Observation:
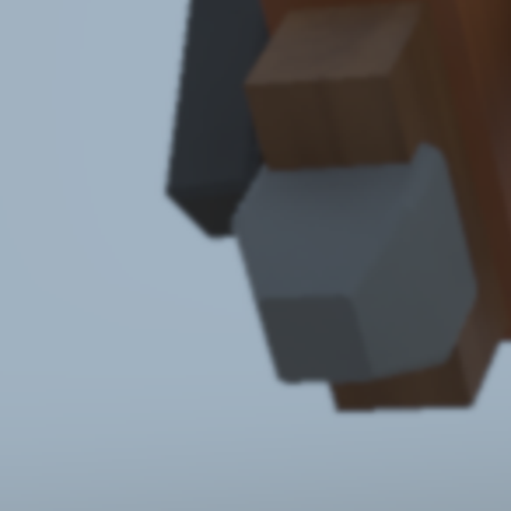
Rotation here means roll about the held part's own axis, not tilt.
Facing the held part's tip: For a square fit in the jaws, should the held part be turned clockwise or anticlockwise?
anticlockwise

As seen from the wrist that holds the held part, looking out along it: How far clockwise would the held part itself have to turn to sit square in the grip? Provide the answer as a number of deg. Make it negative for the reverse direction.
4

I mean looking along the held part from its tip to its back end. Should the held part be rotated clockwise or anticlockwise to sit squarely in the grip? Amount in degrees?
anticlockwise, 4 degrees

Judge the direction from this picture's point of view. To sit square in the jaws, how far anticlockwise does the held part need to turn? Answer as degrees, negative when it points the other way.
4
